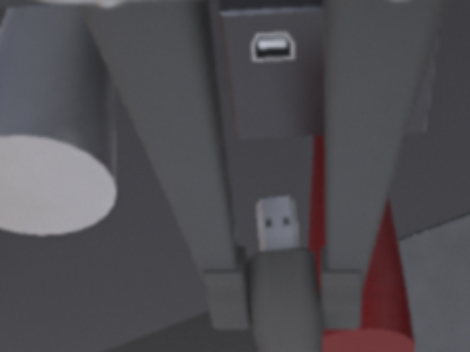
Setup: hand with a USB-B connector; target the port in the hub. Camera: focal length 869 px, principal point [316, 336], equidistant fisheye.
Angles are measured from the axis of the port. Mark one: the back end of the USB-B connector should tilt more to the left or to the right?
left

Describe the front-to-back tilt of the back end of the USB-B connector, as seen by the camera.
Leaning away from the camera
